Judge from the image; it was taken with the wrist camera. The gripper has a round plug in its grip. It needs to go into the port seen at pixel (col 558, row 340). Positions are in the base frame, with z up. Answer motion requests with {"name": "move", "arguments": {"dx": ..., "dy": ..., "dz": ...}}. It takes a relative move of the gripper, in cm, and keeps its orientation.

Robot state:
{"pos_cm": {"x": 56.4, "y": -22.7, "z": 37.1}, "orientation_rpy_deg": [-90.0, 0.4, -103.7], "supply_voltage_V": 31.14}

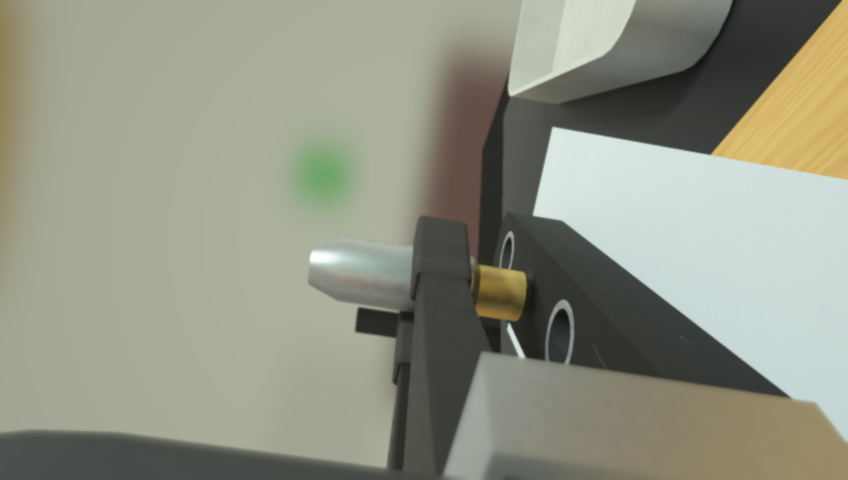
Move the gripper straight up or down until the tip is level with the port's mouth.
{"name": "move", "arguments": {"dx": 0.0, "dy": 0.0, "dz": -0.1}}
